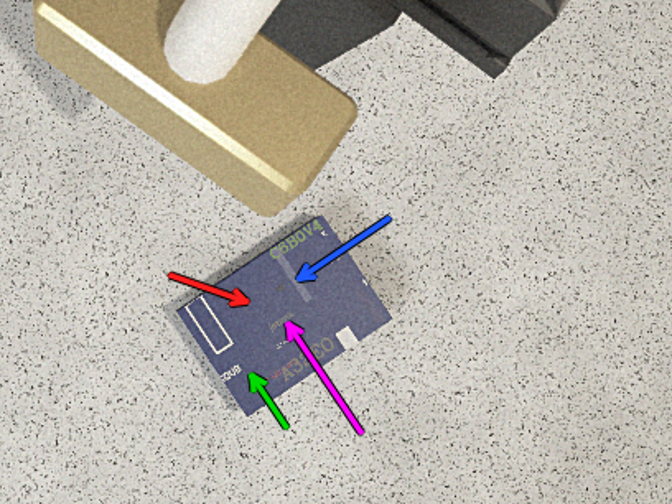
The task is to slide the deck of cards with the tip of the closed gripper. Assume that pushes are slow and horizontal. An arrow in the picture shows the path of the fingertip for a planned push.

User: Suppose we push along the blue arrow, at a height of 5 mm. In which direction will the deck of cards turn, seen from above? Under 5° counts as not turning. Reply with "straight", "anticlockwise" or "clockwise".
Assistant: anticlockwise
